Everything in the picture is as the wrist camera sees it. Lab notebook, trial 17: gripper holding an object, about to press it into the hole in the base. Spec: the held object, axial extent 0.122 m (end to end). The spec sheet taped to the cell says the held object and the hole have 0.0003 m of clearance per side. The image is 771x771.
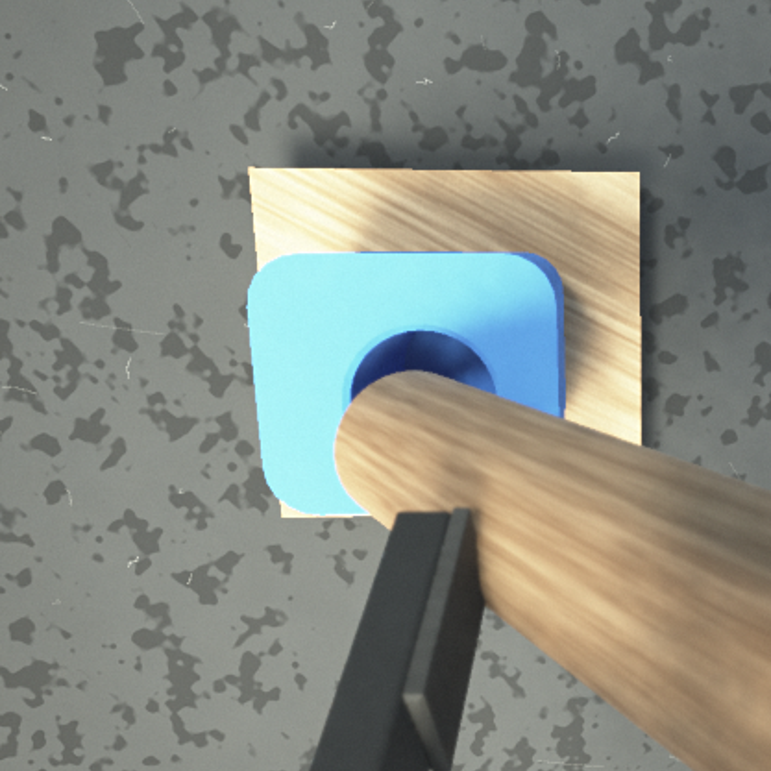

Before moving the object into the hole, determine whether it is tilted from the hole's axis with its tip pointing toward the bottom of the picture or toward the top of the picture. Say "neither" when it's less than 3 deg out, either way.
neither
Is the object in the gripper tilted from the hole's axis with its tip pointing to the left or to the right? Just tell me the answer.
left
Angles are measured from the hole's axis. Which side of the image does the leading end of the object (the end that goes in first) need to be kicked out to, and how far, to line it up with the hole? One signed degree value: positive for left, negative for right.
-32°
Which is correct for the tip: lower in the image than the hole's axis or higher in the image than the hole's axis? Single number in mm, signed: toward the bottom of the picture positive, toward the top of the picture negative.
5.9
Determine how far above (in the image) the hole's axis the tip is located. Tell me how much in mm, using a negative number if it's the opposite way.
-5.9
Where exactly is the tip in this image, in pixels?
(412, 446)
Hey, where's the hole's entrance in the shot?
(423, 403)
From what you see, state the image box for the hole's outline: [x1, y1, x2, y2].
[348, 331, 496, 473]
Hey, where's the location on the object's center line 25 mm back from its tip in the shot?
(466, 476)
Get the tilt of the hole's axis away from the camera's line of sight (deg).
14
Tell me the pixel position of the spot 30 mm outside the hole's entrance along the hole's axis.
(391, 434)
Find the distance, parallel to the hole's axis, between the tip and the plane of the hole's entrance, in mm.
Hard to tell from nearly end-on: about 0 to 18 mm. A look from the side would settle it.
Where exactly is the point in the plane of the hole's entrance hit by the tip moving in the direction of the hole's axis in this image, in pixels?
(425, 431)
